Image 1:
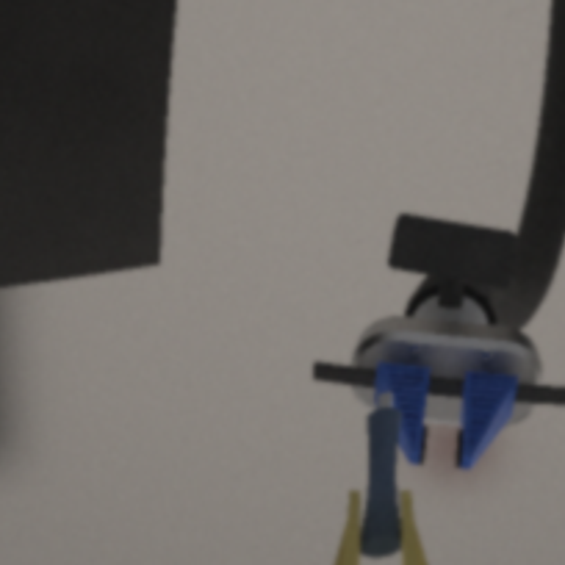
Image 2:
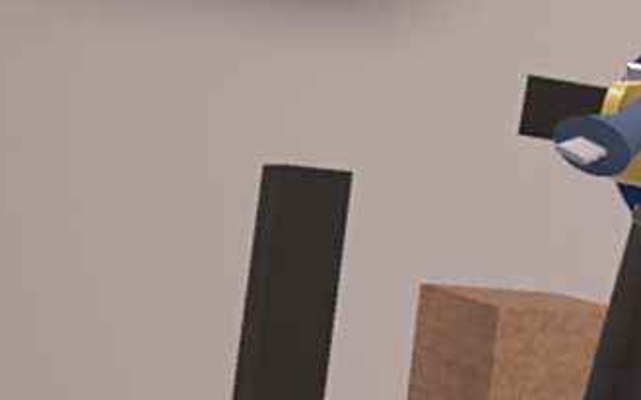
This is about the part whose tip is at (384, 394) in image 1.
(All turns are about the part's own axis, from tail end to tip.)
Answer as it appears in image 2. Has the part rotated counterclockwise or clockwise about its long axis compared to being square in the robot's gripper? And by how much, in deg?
clockwise, 18°

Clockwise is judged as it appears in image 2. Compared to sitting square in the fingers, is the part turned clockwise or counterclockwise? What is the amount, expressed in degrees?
clockwise, 18°

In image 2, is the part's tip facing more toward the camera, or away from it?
toward
